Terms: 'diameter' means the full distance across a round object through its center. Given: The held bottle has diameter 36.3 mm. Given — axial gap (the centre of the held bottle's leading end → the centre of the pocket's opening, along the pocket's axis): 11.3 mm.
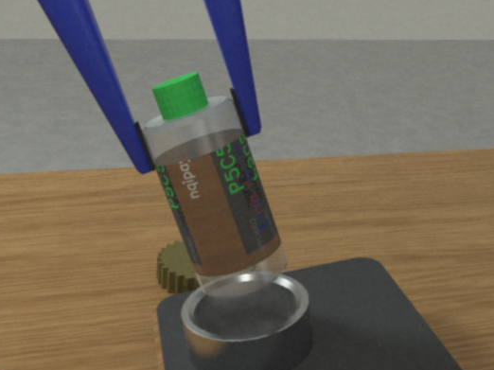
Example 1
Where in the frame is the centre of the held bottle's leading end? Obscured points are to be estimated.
[245, 277]
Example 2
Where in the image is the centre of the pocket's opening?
[244, 303]
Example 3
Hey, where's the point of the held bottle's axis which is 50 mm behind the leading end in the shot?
[204, 162]
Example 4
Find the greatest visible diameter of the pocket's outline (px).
104 px
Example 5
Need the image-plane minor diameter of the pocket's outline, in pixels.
55 px
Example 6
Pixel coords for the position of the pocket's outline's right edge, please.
[296, 295]
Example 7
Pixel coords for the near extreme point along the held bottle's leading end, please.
[247, 293]
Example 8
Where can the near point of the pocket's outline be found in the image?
[248, 331]
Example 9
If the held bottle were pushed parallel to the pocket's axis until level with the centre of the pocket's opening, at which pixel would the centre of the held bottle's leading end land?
[249, 301]
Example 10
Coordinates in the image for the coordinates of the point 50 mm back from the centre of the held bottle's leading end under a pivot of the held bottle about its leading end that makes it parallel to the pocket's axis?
[228, 161]
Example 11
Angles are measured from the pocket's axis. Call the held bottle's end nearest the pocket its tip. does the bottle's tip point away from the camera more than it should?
no
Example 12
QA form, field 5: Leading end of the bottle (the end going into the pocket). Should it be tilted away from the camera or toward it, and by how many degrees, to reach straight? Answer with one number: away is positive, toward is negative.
7°
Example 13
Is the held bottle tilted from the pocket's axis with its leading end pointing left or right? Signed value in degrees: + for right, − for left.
11
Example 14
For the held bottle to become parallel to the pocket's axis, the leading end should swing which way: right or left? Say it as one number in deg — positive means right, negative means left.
-11
